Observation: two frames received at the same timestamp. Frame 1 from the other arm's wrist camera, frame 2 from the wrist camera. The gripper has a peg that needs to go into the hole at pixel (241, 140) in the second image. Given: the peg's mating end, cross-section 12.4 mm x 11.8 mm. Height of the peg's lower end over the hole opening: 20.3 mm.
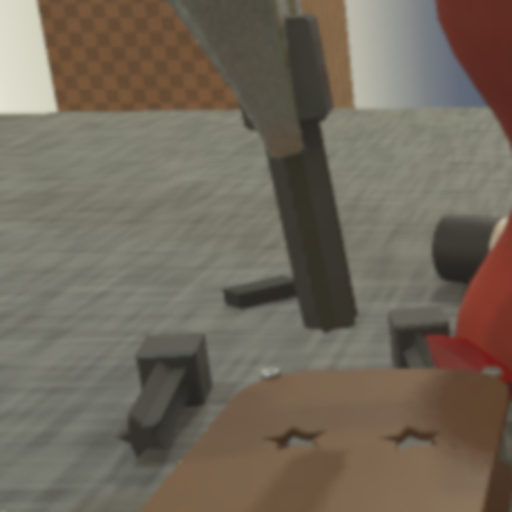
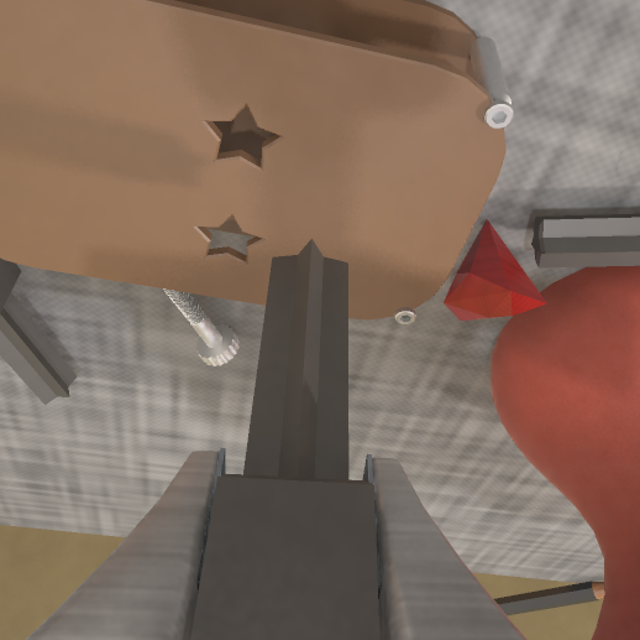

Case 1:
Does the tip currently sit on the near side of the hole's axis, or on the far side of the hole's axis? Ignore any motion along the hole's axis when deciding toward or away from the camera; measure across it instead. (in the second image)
Far side

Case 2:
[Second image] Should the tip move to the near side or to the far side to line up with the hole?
Near side

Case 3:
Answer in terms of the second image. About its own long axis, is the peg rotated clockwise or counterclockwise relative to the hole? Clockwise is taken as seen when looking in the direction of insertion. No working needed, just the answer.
Counterclockwise

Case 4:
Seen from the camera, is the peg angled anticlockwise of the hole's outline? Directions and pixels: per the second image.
Yes

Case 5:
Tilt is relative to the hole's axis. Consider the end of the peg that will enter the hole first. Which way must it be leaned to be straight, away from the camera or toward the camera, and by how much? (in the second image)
Toward the camera, 5.8°

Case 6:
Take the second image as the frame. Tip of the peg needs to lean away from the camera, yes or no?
No

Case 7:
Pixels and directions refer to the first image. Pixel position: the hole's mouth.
[295, 438]

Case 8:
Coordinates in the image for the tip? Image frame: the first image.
[334, 326]

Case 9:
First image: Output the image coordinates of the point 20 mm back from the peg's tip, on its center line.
[315, 235]

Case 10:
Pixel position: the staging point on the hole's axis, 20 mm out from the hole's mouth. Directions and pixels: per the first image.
[284, 348]

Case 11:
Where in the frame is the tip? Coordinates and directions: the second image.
[309, 266]

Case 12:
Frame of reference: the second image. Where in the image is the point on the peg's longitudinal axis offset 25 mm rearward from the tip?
[302, 385]

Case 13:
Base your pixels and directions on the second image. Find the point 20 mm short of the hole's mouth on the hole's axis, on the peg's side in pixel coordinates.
[224, 216]

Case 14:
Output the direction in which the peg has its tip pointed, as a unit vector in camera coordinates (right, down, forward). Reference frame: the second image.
[0.00, -0.66, 0.75]

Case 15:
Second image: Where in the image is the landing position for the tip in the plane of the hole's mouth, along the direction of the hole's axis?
[316, 187]

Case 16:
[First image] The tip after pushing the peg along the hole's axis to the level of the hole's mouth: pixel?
[343, 413]
